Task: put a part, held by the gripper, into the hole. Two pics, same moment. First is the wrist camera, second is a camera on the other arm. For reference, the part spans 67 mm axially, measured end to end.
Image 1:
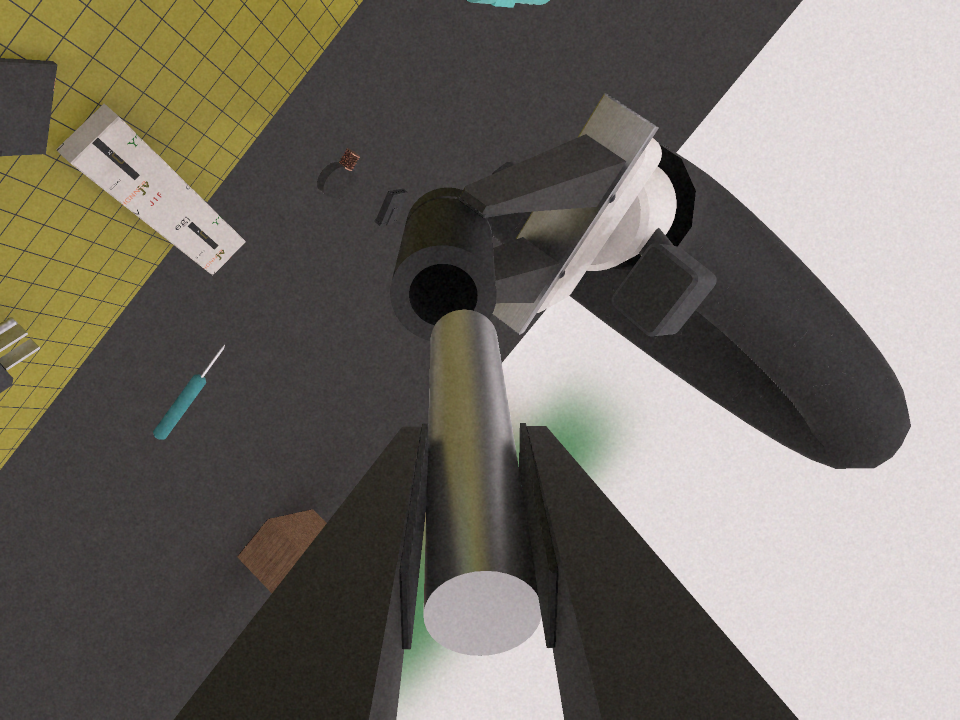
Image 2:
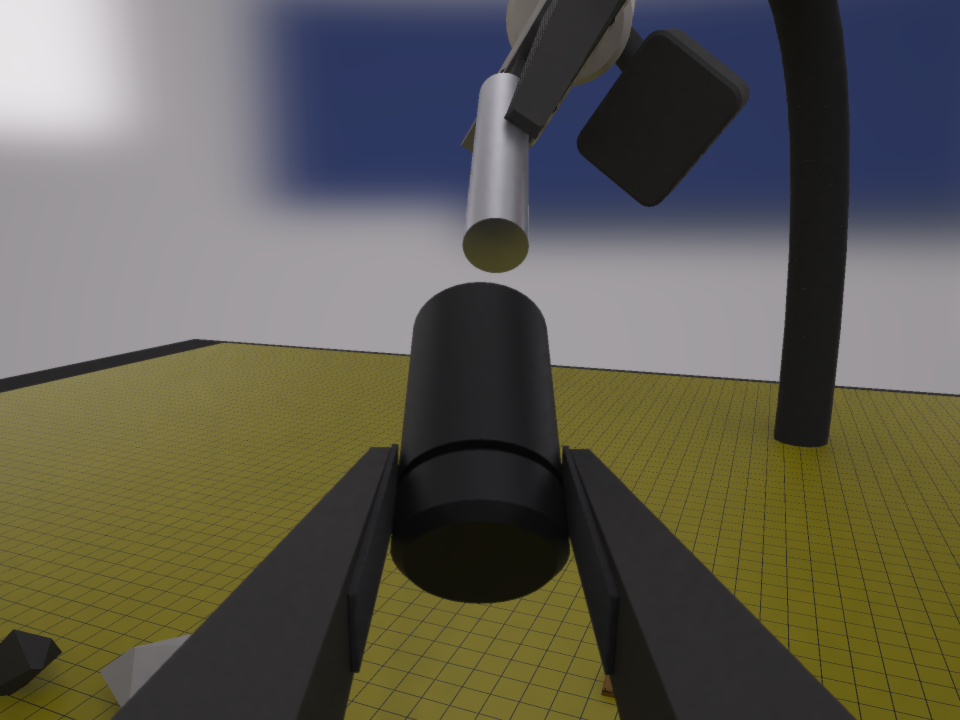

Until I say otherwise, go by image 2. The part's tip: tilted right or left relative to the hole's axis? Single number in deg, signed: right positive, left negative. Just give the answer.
-3
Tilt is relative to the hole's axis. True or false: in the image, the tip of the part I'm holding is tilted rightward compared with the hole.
False
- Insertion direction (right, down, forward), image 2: [-0.01, 0.69, -0.73]
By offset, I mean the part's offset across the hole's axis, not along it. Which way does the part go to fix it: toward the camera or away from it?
Away from the camera, 3.6 mm.
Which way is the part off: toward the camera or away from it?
Toward the camera, 3.6 mm.
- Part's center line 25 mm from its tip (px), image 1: [468, 409]
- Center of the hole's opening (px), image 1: [443, 295]
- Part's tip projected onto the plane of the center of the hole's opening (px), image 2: [497, 319]
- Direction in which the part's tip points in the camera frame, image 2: [-0.05, 0.70, -0.71]
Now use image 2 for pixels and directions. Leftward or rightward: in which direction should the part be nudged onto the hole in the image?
Leftward
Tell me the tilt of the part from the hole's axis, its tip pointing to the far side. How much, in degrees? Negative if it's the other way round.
1
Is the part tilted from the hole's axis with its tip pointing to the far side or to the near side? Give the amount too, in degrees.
1° to the far side
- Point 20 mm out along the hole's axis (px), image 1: [439, 338]
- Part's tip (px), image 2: [495, 246]
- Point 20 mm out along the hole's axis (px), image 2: [479, 268]
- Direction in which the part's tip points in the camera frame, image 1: [-0.04, -0.48, 0.88]
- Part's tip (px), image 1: [464, 340]
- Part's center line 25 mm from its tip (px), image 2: [499, 180]
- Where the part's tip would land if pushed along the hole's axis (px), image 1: [464, 292]
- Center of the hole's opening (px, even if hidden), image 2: [479, 336]
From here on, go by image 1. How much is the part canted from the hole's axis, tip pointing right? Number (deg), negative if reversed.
-2
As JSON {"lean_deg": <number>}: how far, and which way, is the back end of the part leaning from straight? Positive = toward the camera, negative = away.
{"lean_deg": 2}
